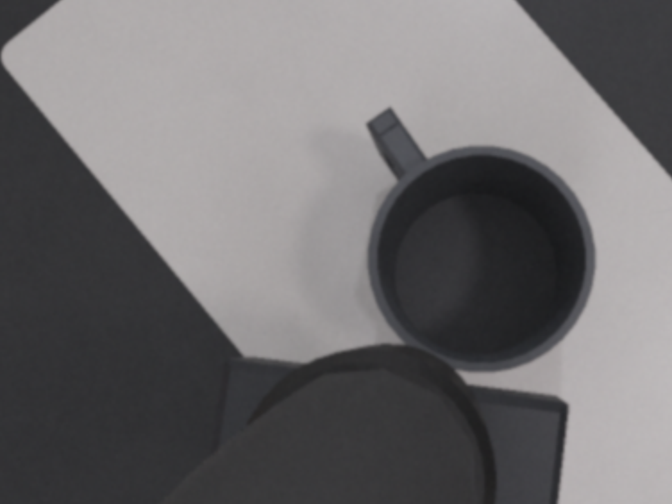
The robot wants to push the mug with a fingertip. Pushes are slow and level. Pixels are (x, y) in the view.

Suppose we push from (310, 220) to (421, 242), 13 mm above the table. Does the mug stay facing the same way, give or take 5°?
Yes
